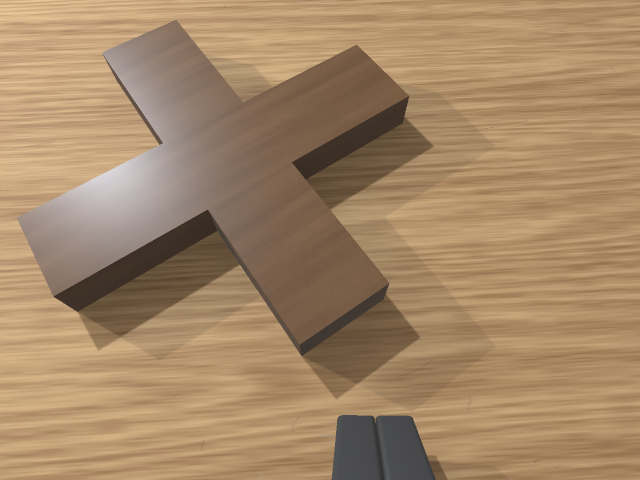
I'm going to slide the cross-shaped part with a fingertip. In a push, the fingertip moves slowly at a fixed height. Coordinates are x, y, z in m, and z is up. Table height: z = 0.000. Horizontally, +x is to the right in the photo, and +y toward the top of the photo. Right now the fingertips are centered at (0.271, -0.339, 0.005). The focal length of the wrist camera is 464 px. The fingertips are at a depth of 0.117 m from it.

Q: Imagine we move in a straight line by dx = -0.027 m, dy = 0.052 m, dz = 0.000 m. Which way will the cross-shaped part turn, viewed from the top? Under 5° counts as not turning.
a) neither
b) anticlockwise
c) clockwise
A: a

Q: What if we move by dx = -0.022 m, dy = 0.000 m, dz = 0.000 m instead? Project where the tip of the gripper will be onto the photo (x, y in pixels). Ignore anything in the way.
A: (287, 436)

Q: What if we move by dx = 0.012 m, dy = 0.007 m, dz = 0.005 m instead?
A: (422, 406)
